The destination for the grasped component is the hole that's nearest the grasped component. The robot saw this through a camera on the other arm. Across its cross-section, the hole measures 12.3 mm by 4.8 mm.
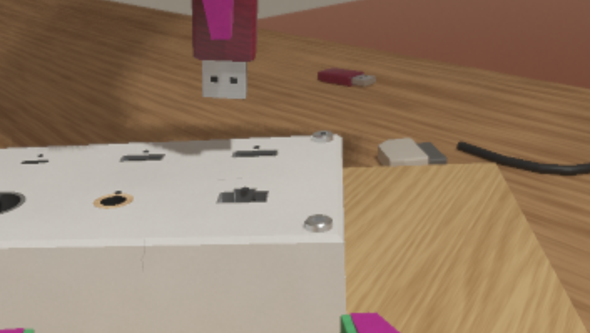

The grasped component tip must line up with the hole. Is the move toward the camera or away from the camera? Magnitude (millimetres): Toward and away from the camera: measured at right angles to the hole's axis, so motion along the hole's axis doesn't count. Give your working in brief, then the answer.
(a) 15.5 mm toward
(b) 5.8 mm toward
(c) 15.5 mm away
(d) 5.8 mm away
Lower end at (224,94), hole at (255,153)
Gap along the axis ≈ 19.8 mm
Pushed straight in, it lands at (230,162)
Its miss has a component of 6.4 px toward the camera
Scale that way ≈ 1.11 px/mm
Offset = 6.4 / 1.11 = 5.8 mm
Answer: d

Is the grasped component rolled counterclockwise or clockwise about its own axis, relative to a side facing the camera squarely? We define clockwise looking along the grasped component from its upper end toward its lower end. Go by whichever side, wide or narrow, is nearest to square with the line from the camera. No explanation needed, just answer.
clockwise

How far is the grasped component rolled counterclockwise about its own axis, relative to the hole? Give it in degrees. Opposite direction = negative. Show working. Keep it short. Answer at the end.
Across its lower end, its midline runs from (203,93) to (246,95)
Matched to the hole, that would run from (203,93) to (246,95)
So it's rolled about 0°
Answer: 0

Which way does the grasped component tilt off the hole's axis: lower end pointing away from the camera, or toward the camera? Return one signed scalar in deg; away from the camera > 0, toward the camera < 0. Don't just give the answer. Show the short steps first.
If it were straight, the grasped component would be seen about 76° from end-on
It's seen about 62° from end-on
Its upper end leans 76 - 62 = 14° toward the camera, so its lower end points away from the camera
Answer: 14
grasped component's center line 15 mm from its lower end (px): (224,44)
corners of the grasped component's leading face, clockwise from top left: (204,89), (247,92), (245,99), (202,97)
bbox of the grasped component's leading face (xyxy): [202, 89, 247, 99]
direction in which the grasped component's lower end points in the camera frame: [0.02, 0.82, 0.57]
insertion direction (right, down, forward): [0.09, 0.93, 0.35]
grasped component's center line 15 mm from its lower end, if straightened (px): (220,40)
